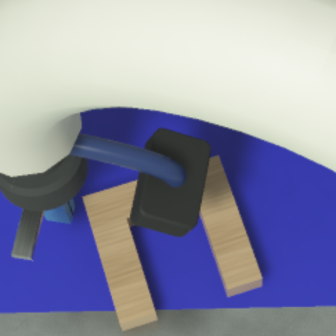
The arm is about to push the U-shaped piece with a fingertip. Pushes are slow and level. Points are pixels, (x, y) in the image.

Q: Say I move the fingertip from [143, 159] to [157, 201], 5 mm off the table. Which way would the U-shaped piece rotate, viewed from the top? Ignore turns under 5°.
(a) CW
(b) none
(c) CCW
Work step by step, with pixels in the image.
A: In the image, it goes mostly down.
The center of mass is at [168, 231].
The push's line passes through the center of mass.
Pushing down, through the center of mass, slides it with almost no turn.
Answer: b
